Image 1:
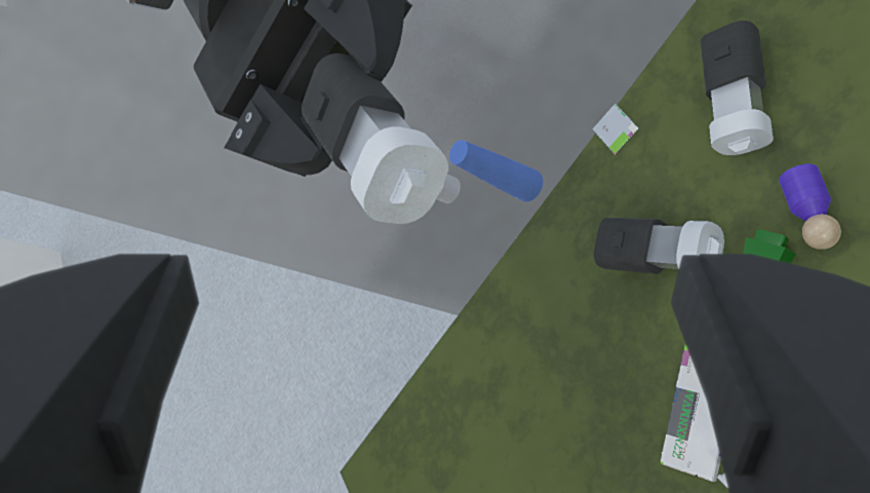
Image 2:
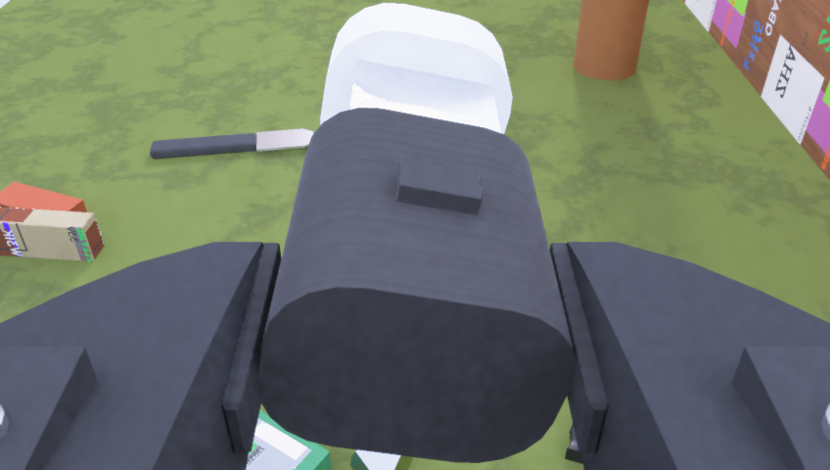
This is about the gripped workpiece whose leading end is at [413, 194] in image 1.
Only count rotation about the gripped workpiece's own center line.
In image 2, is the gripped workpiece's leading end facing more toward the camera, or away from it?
Away
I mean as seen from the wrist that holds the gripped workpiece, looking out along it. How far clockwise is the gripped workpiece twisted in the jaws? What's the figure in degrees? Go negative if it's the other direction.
12
